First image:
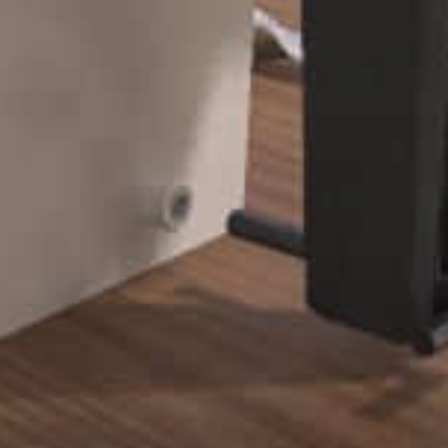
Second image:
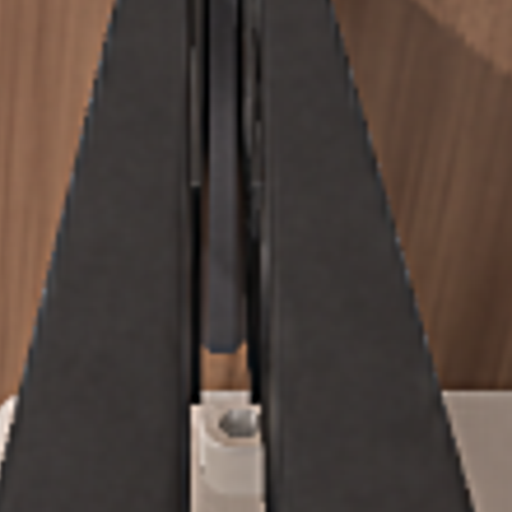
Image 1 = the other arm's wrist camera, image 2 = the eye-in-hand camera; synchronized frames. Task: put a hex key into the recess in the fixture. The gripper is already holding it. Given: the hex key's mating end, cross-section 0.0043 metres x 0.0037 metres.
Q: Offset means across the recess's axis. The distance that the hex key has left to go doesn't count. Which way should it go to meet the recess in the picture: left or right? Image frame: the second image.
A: Right
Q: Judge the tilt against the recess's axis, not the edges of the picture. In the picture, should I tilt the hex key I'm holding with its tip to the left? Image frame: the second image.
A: No
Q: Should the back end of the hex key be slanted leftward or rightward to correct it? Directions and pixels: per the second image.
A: It should be slanted leftward.
